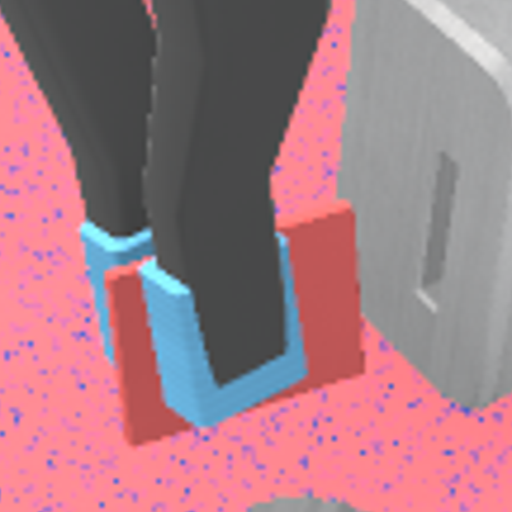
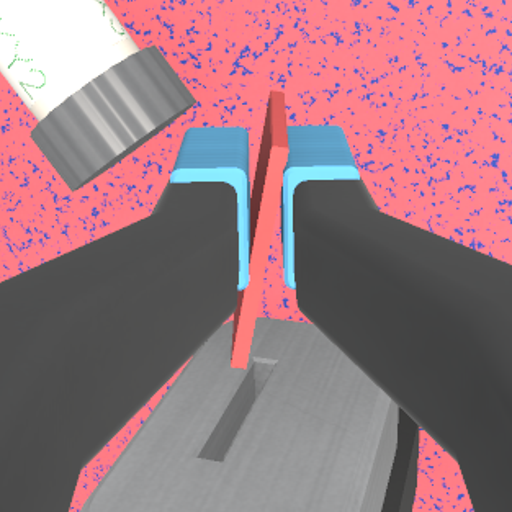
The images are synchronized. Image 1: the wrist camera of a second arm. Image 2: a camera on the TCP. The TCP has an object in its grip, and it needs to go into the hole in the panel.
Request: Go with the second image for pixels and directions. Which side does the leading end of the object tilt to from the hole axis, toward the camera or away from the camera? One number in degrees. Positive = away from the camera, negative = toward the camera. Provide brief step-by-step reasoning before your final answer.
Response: If it were straight, the object would be seen about 61° from end-on
It's seen about 58° from end-on
Its rear end leans 61 - 58 = 3° toward the camera, so its leading end points away from the camera
Answer: 3
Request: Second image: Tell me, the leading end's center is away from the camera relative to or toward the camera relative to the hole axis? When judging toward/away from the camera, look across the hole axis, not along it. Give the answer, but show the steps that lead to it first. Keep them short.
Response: The second image: leading end at (240, 320), hole at (239, 403)
The first image: leading end at (356, 287), hole at (435, 230)
Let g be the gap along the axis, d the offset away from the second image's camera, and s the offset to the right in the second image
s ≈ 0.6 mm
In the second image it looks 11.9 mm out along the axis: 0.83 g + 0.56 d = 11.9
In the first image it looks 1.8 mm across the axis (down is positive): 0.82 d - 0.57 s = 1.8
Solving: g = 12.6 mm, d = 2.6 mm
Answer: Away
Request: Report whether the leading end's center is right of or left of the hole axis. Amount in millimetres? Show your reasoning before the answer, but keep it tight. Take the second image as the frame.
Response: Leading end at (240, 320), hole at (239, 403)
Gap along the axis ≈ 12.6 mm
Pushed straight in, it lands at (242, 393)
Its miss has a component of 4.0 px right
Scale that way ≈ 6.64 px/mm
Offset = 4.0 / 6.64 = 0.6 mm
Answer: Right, 0.6 mm
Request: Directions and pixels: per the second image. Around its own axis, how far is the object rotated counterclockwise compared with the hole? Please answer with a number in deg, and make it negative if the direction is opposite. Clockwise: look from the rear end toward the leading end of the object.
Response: 18
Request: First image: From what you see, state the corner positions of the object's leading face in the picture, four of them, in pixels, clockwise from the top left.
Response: (346, 199), (354, 206), (366, 373), (358, 365)
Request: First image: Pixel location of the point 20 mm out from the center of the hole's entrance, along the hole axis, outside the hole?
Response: (308, 296)
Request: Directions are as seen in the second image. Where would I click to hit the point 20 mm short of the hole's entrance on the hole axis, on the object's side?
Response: (235, 282)
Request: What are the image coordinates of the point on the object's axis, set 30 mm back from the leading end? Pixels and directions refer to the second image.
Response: (276, 130)
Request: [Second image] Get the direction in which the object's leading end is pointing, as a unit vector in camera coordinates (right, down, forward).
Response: [-0.17, 0.91, 0.37]
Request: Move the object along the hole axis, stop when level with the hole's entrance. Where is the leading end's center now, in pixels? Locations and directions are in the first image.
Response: (435, 247)
